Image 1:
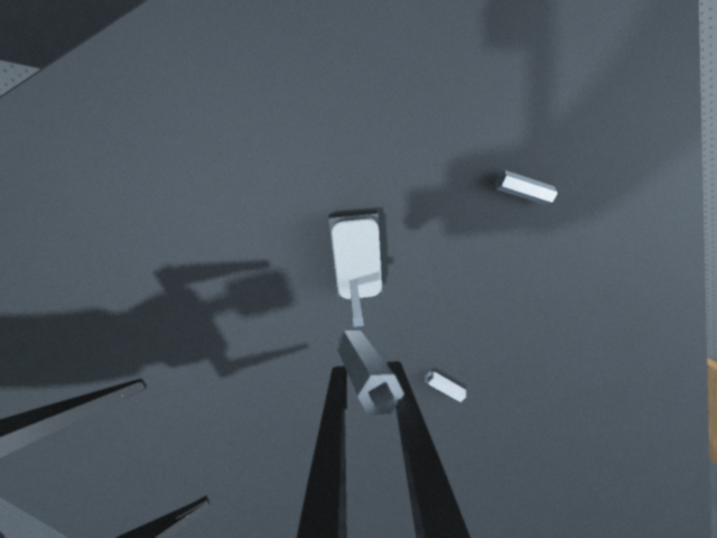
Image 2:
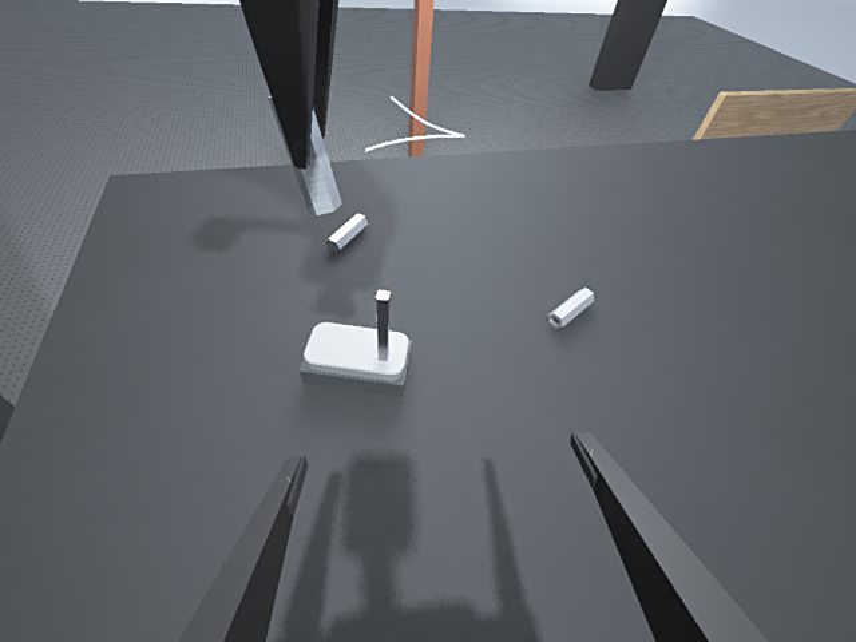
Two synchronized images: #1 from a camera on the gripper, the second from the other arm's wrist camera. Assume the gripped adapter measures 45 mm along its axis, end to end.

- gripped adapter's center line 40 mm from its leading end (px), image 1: (376, 387)
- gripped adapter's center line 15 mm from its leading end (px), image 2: (314, 174)

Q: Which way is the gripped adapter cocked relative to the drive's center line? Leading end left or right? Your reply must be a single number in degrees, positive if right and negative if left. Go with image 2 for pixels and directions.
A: 12

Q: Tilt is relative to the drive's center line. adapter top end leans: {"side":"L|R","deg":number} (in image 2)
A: {"side":"L","deg":12}
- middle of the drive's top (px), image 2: (383, 295)
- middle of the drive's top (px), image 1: (358, 322)
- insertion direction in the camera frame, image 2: [-0.08, 0.66, 0.75]

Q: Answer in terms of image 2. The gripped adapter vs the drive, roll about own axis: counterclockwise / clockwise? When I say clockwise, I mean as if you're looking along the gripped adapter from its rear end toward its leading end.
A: counterclockwise
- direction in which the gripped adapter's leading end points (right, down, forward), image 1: [-0.23, -0.12, 0.97]
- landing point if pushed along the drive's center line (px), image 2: (336, 295)
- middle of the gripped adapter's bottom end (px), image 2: (325, 208)
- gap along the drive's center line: 54 mm
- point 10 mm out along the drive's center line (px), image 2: (382, 281)
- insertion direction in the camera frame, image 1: [-0.07, -0.40, 0.91]
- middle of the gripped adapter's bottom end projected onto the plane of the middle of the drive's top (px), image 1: (346, 289)
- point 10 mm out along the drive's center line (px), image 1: (359, 331)

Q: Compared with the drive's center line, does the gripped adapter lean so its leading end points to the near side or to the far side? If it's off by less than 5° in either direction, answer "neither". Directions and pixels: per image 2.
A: near side

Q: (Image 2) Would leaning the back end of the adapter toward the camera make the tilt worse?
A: No
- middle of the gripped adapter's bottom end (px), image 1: (351, 344)

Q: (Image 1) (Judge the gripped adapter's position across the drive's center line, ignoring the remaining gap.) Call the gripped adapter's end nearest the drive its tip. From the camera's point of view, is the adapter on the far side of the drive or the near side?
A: The near side

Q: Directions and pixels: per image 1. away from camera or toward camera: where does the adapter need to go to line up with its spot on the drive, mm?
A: away from camera, 24 mm
